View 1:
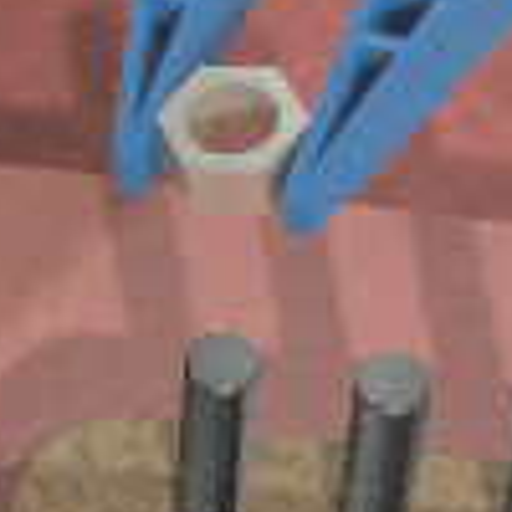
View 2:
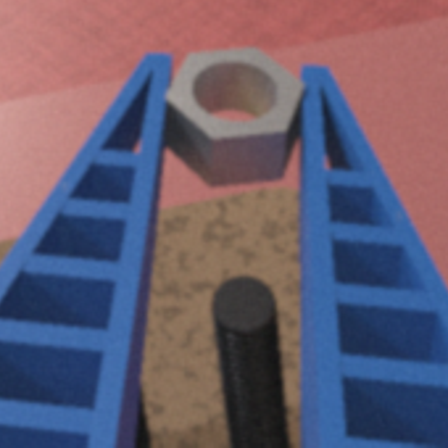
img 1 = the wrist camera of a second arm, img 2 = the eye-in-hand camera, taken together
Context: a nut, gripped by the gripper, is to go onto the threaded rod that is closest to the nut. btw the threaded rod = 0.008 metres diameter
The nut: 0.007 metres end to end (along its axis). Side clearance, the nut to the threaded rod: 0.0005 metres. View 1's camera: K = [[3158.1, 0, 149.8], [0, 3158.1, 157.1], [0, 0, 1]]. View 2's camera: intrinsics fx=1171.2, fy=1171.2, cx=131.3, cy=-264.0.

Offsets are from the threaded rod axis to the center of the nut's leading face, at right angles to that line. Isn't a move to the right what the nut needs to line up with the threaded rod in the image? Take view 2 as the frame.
No
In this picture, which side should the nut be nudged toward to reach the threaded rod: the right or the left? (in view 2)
It should be nudged toward the left.
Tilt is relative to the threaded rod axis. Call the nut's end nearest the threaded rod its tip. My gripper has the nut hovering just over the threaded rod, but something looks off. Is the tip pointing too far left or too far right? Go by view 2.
Too far left.
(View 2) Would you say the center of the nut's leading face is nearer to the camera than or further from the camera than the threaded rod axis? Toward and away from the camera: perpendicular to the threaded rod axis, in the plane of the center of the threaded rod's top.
Nearer
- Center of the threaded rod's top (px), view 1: (223, 361)
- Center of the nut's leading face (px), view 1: (237, 163)
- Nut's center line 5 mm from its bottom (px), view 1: (233, 130)
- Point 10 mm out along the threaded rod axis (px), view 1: (228, 302)
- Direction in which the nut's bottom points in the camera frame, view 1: [0.09, 0.63, 0.77]
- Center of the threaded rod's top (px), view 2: (243, 302)
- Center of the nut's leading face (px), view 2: (232, 140)
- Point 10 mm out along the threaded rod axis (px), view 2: (236, 243)
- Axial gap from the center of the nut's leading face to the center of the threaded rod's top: 28.8 mm
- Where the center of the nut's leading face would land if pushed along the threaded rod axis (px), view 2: (252, 320)
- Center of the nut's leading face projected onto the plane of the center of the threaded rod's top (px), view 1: (220, 339)
